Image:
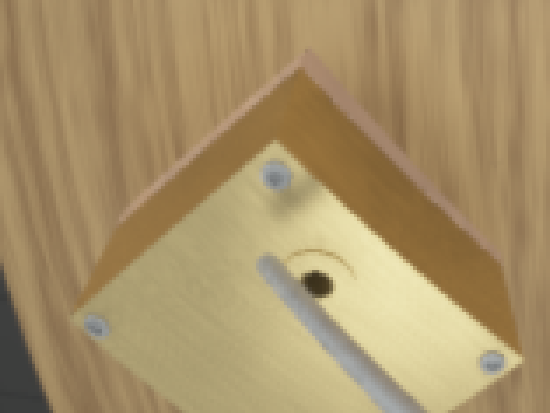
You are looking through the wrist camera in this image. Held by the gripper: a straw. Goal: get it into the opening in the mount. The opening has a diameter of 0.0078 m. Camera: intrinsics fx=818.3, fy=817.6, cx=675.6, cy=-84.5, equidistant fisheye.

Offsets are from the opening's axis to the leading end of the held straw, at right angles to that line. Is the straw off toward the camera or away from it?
toward
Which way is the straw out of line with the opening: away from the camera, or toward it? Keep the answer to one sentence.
It is out of line toward the camera.
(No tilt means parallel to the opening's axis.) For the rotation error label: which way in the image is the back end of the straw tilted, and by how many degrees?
Right, 31°
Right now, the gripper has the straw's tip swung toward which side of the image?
Left
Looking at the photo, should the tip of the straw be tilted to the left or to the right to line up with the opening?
To the right.
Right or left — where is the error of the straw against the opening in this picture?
Left
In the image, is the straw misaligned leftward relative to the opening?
Yes
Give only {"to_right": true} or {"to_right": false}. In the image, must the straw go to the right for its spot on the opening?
{"to_right": true}
